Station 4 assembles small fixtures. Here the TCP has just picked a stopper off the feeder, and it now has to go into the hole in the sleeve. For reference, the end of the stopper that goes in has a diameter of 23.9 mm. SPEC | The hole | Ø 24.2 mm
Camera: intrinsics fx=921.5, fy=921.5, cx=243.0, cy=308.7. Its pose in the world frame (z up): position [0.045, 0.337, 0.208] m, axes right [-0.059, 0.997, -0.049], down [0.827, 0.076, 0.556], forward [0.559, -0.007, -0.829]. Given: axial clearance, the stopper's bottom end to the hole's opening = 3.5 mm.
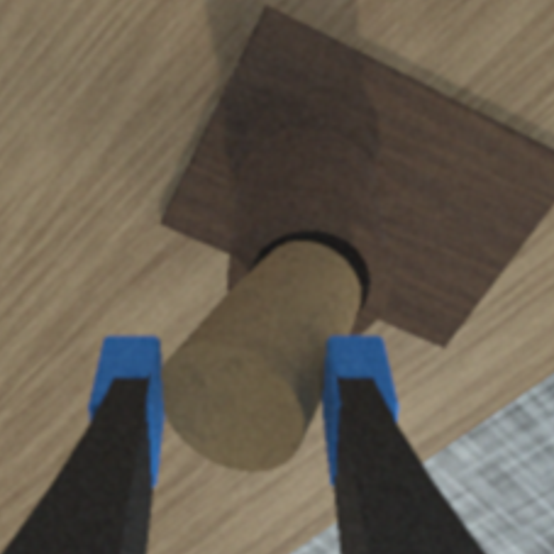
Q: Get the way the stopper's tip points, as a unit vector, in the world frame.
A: [-0.01, 0.34, -0.94]
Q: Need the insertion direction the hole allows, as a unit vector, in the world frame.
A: [0.00, 0.00, -1.00]
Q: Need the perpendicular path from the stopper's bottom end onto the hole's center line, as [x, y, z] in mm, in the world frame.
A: [1.3, -0.1, 0.0]
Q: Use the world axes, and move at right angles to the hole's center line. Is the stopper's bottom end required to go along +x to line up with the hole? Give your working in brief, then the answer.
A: Move right ≈ -0.2 mm, along [-0.12, 0.99, 0.00]
Move to the far side ≈ 1.3 mm, along [0.99, 0.12, 0.00]
x: -0.2 × -0.12 + 1.3 × 0.99 = 1.3 mm
=> yes
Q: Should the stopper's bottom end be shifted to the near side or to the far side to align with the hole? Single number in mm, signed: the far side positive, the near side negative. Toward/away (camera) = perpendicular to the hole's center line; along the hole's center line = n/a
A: 1.3
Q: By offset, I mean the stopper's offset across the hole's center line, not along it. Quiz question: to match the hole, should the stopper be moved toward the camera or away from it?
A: Away from it
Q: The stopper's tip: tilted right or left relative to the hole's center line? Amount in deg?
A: right, 20°
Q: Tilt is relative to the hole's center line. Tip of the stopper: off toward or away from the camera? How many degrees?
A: Away, 2°
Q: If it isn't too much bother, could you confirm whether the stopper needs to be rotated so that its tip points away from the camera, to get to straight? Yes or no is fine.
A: No
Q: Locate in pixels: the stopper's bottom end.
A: [309, 288]
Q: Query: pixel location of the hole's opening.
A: [308, 284]
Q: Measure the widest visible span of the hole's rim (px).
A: 123 px
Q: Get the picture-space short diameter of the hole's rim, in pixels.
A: 103 px
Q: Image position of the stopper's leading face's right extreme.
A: [360, 296]
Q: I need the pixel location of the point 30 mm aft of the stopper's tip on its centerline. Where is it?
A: [251, 376]
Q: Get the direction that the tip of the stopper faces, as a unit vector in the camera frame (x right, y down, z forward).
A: [0.38, -0.51, 0.77]
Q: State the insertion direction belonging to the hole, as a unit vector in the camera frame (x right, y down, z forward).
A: [0.05, -0.56, 0.83]
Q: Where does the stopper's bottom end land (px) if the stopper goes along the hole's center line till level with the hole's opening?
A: [309, 278]
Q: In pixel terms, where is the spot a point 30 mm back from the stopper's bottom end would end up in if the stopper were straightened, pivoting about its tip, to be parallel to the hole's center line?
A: [311, 385]
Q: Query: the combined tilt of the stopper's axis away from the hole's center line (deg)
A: 20°
